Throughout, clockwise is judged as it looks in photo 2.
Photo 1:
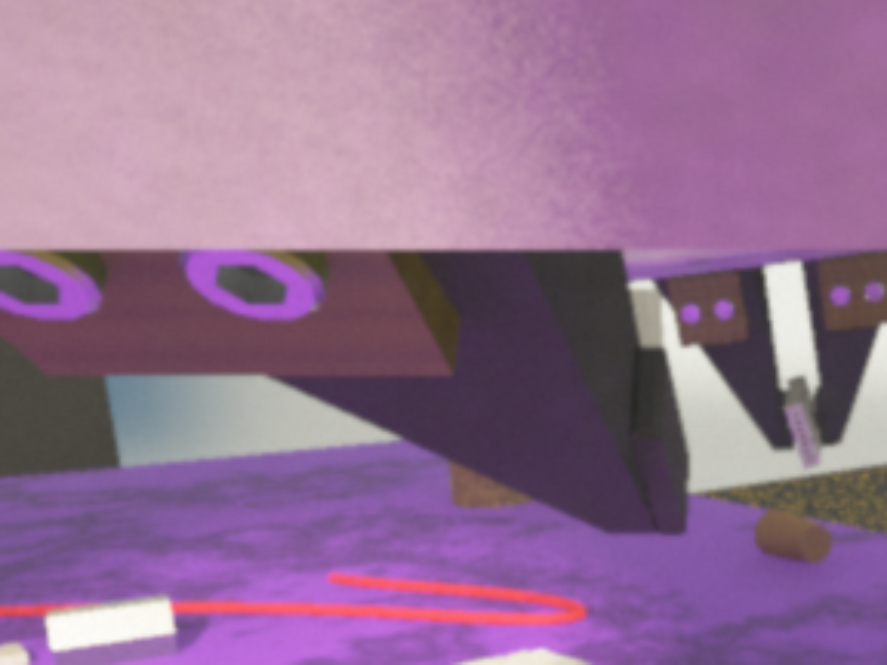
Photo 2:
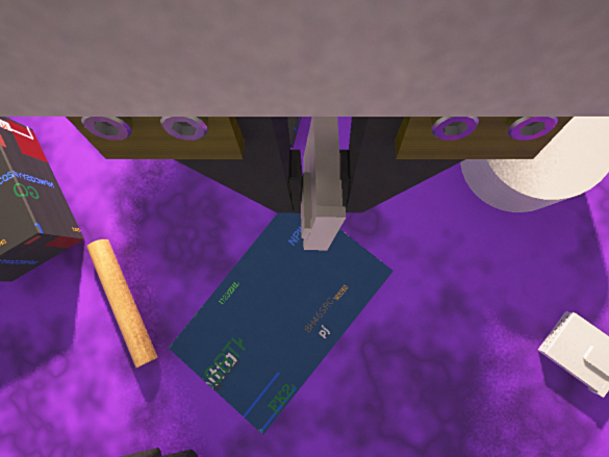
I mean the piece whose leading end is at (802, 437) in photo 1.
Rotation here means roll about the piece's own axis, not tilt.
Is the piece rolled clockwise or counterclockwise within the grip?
clockwise

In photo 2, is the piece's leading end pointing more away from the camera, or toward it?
away

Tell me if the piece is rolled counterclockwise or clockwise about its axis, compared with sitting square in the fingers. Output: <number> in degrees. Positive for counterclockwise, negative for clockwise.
-9
